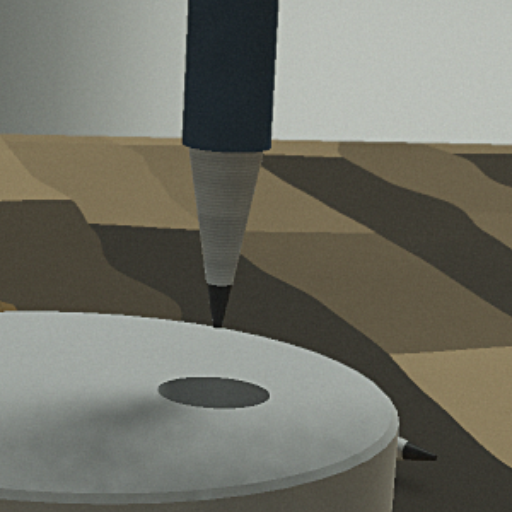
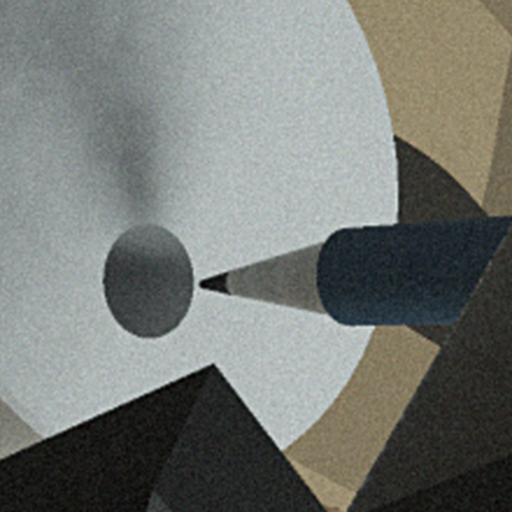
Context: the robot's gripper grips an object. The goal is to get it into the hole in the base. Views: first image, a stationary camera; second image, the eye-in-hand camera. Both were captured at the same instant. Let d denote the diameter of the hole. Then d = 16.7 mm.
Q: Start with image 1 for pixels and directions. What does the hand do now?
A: It's lined up and straight, so push it straight in.
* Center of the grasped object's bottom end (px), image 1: [217, 327]
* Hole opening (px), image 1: [213, 392]
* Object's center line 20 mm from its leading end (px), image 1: [224, 194]
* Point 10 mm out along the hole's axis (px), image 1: [217, 326]
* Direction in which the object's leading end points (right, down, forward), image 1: [-0.06, 0.97, 0.22]
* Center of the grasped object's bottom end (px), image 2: [201, 284]
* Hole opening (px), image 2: [150, 281]
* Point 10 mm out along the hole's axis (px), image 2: [198, 279]
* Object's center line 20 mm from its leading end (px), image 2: [308, 279]
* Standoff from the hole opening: 9.6 mm
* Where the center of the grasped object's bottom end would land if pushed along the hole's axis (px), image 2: [155, 286]
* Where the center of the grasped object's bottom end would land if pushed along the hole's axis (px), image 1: [213, 390]
